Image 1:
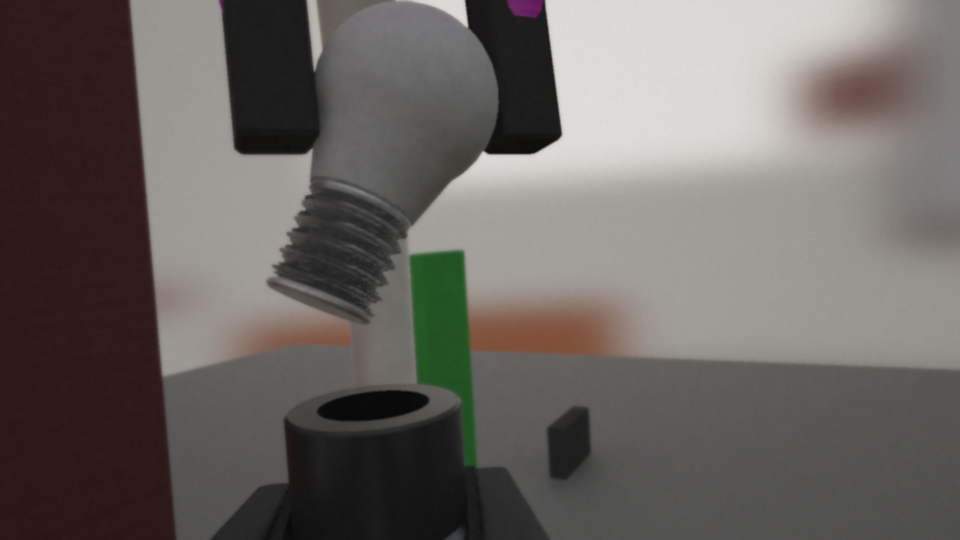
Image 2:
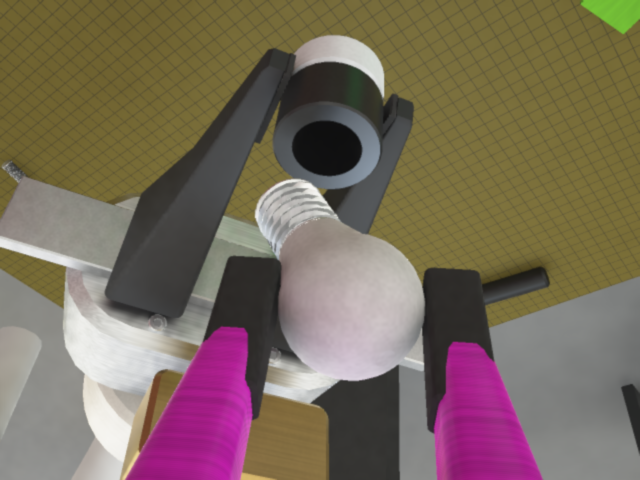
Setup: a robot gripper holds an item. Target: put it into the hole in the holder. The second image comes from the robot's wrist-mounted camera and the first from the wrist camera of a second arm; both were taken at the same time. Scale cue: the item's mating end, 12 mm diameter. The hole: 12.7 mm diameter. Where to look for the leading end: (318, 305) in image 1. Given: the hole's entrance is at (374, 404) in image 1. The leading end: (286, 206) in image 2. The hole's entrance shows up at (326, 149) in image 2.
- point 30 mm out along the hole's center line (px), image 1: (355, 138)
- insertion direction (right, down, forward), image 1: [0.06, 1.00, 0.06]
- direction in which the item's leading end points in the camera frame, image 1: [-0.34, 0.91, -0.23]
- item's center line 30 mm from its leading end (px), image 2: (366, 329)
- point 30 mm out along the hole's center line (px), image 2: (311, 277)
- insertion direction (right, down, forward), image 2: [0.08, -0.72, 0.69]
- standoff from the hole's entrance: 12.2 mm
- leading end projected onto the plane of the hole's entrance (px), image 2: (294, 160)
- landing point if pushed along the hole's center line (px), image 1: (326, 420)
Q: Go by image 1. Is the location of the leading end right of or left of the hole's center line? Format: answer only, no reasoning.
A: left
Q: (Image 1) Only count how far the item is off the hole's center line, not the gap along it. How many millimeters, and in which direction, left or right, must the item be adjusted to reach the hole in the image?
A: 5.2 mm, right
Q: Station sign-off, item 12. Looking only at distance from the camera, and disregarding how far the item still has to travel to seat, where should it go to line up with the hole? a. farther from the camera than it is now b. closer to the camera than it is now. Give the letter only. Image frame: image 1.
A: a
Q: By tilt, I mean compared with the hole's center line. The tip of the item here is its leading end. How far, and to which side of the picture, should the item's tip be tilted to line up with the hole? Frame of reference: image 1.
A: 26.4° to the right
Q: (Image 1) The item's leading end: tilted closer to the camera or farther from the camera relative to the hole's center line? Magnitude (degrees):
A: closer, 11.8°
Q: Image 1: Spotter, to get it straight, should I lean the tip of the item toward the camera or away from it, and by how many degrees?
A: Away from the camera, 11.8°
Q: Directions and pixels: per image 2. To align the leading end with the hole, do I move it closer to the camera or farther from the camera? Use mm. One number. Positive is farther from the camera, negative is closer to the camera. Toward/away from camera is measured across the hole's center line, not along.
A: -3.6
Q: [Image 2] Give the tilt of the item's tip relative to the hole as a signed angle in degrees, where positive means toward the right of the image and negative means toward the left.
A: -27.3°
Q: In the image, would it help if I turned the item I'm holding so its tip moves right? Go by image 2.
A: Yes
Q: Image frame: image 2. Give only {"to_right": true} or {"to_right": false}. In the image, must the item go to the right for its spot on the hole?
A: {"to_right": true}
